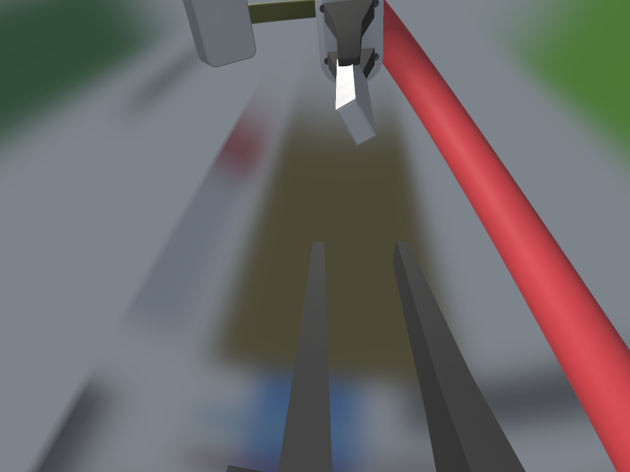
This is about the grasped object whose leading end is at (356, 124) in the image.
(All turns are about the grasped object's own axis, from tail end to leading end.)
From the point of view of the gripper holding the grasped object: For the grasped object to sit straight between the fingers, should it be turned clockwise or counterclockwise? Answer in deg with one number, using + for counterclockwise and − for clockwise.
26.1
